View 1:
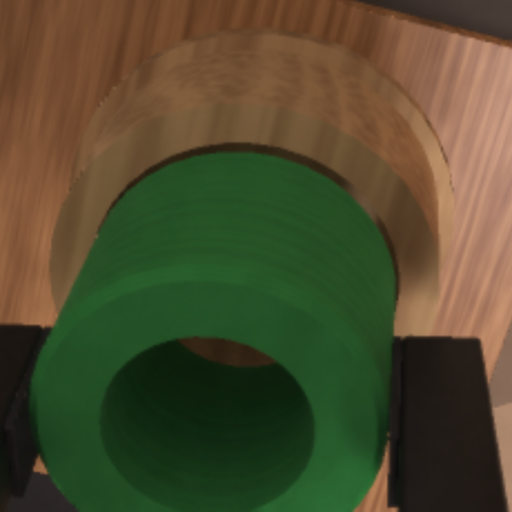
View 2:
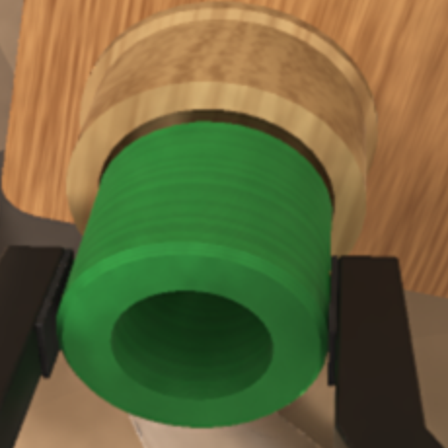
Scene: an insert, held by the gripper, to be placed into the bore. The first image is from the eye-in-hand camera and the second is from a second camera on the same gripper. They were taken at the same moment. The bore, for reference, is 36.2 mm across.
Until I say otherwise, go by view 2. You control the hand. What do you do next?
It's lined up and straight, so push it straight in.
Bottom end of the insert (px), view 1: [242, 289]
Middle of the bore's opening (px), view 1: [245, 282]
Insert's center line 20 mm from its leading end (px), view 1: [214, 400]
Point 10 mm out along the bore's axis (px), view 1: [233, 332]
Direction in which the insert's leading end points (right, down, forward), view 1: [0.01, -0.33, 0.95]
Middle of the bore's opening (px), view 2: [216, 202]
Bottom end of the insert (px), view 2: [215, 214]
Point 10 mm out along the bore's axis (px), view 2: [208, 251]
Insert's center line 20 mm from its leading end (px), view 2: [196, 321]
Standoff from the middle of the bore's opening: 2.2 mm
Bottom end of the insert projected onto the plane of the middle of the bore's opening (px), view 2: [216, 204]
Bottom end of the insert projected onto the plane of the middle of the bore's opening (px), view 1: [245, 279]
